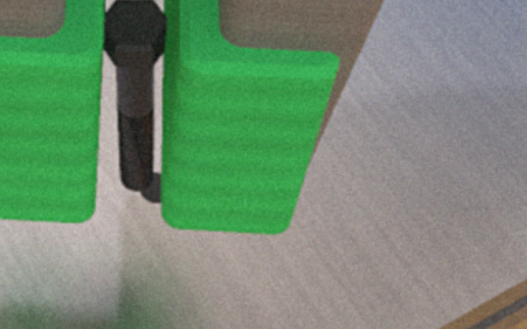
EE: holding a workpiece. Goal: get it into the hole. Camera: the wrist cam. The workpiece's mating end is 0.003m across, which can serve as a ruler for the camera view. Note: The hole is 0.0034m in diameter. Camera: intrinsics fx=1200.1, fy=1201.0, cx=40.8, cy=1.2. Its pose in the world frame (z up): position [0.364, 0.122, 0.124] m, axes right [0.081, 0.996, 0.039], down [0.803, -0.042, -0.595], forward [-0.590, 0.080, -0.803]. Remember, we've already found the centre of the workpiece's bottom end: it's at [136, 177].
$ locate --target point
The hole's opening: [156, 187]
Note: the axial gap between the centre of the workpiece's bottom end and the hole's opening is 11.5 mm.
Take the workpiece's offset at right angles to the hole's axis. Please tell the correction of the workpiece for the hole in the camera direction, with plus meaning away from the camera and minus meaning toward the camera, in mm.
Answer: +6 mm
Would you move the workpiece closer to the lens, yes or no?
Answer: No
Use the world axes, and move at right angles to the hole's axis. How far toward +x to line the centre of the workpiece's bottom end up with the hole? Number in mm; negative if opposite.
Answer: -5
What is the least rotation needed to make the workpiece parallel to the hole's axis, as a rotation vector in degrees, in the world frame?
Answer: [-6, 2, 0]
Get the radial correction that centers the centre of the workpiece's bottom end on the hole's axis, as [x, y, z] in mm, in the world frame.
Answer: [-4.8, 3.7, 0.0]
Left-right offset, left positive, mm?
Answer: 2 mm
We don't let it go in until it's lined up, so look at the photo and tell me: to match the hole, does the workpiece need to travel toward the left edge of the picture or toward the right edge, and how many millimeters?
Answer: Toward the right edge, 2 mm
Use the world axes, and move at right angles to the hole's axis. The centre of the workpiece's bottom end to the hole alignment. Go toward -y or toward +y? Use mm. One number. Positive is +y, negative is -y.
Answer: 4
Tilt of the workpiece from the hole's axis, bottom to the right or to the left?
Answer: Right
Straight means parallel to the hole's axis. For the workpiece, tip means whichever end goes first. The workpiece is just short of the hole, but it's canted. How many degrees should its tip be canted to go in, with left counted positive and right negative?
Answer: +7°
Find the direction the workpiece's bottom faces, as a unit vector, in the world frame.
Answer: [0.04, 0.11, -0.99]
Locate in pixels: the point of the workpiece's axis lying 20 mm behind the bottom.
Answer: [134, 37]
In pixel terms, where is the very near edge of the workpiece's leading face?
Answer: [133, 192]
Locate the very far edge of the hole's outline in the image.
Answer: [159, 172]
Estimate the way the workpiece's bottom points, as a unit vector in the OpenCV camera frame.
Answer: [0.07, 0.62, 0.78]
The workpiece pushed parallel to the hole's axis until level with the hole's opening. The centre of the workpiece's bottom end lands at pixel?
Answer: [123, 236]
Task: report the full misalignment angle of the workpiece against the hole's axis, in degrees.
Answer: 7°
